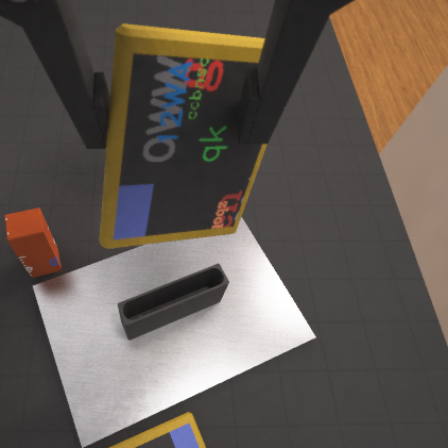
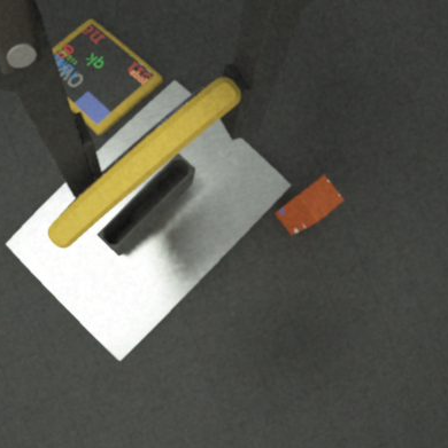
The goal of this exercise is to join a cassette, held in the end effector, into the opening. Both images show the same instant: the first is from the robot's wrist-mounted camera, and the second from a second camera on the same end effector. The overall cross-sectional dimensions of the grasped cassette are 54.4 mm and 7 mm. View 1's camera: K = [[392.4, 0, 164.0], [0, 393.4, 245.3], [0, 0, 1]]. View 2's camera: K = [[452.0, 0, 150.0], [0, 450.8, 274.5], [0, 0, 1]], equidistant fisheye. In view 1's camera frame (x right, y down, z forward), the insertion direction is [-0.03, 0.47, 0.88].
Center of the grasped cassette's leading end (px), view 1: (171, 237)
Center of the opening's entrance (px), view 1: (174, 292)
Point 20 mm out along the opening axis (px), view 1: (176, 278)
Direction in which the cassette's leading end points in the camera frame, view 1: [-0.16, 0.76, 0.63]
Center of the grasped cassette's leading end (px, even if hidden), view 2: (147, 144)
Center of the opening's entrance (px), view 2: (146, 201)
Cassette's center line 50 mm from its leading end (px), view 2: (142, 156)
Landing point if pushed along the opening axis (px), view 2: (152, 189)
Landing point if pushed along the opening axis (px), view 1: (164, 301)

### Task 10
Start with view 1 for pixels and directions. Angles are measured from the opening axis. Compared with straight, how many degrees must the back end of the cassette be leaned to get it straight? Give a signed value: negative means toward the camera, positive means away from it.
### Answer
-23°

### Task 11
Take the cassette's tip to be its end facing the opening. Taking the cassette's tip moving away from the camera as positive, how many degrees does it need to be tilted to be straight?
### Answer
23°

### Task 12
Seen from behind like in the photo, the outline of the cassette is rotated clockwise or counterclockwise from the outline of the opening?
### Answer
clockwise

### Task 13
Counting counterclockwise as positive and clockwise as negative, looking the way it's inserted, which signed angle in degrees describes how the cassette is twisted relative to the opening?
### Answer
-5°

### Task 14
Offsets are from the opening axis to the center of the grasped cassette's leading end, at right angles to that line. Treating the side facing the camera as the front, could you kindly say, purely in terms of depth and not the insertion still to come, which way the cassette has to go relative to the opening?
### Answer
Toward the back

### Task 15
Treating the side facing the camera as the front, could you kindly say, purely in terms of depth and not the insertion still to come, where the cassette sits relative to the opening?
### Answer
In front of it

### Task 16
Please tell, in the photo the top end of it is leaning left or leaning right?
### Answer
right

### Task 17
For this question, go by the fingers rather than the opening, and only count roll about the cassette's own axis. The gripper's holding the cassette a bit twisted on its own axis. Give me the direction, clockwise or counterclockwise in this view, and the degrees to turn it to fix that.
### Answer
Clockwise, 22°

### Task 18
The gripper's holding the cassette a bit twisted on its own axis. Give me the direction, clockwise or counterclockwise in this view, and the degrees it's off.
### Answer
Counterclockwise, 22°

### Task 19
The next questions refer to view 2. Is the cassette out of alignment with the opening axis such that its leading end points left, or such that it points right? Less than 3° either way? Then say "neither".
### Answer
neither

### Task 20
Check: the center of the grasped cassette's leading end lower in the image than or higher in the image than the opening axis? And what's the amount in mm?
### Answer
Higher, 6.3 mm

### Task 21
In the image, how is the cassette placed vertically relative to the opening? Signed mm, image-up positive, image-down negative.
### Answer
+6.3 mm
